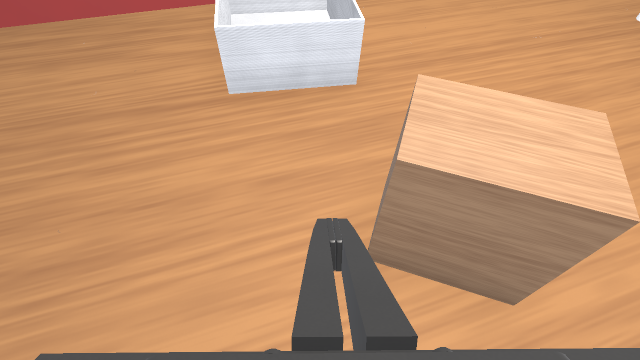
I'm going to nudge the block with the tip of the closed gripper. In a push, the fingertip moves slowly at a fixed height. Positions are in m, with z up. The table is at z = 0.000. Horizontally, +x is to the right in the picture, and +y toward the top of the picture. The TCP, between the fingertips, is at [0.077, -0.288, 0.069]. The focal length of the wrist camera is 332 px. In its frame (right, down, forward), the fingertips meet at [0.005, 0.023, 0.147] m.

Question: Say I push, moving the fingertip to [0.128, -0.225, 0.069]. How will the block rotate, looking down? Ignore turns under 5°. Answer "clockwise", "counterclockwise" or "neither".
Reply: clockwise
